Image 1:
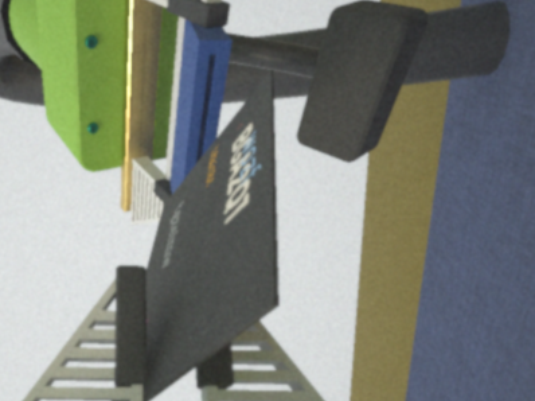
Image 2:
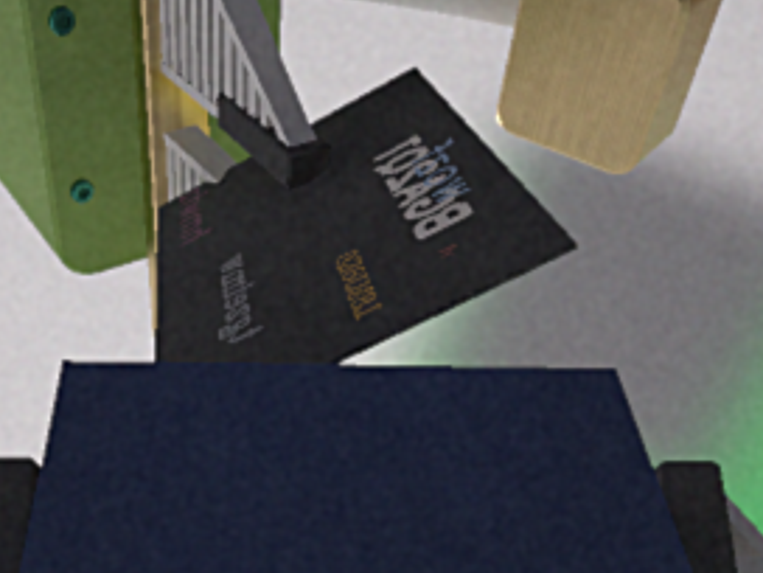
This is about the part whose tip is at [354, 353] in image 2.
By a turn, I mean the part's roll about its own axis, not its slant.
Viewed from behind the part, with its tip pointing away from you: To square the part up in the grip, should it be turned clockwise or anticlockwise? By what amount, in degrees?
27° anticlockwise
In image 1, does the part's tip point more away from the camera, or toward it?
Away
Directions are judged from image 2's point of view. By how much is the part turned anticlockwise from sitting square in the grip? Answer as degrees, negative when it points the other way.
+27
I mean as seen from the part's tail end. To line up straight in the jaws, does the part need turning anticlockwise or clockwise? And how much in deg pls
27° anticlockwise
